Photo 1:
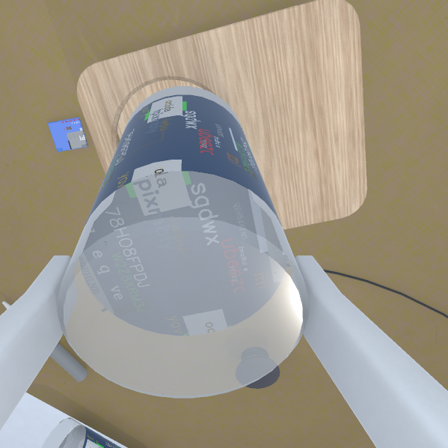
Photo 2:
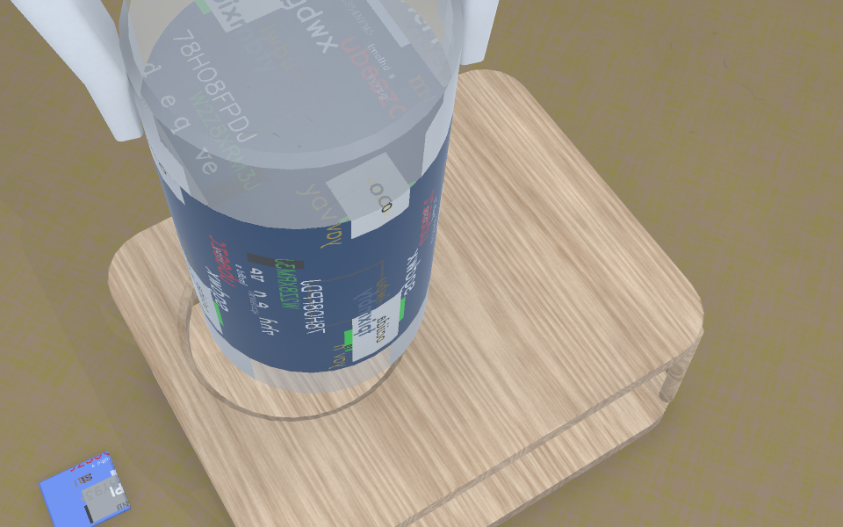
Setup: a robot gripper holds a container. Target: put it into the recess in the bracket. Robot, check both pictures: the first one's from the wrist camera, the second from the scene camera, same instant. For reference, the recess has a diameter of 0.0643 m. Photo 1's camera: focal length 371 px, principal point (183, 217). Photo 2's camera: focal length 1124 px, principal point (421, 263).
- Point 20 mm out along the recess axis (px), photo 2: (288, 276)
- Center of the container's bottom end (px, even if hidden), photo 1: (183, 146)
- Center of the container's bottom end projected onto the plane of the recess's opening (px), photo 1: (184, 142)
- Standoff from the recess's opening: 9.4 mm
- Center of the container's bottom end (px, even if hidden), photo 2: (315, 289)
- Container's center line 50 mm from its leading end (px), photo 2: (308, 204)
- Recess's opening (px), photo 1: (172, 141)
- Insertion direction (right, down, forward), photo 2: [0.02, 0.50, 0.87]

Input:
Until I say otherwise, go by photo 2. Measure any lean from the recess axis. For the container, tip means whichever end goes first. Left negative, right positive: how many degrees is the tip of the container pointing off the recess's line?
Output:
-3°

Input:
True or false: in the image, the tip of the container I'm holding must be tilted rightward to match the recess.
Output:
True
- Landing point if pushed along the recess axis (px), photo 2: (318, 304)

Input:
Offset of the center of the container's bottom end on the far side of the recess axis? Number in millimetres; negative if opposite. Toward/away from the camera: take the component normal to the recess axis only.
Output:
0.3
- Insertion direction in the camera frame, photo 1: [0.04, -0.45, 0.89]
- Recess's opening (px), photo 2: (296, 310)
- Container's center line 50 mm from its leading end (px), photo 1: (183, 191)
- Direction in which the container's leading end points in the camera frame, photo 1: [0.00, -0.53, 0.85]
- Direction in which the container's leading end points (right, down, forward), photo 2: [-0.05, 0.43, 0.90]
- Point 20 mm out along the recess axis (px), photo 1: (169, 152)

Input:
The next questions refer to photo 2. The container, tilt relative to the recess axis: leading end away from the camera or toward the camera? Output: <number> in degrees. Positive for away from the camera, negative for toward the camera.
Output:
5

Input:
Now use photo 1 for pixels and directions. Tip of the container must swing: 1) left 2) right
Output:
2

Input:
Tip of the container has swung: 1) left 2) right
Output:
1
